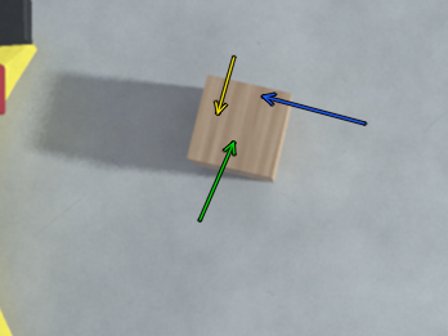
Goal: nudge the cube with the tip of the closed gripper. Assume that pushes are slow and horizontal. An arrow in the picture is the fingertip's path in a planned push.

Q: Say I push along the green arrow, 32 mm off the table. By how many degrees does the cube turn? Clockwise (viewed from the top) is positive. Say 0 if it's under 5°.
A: 0
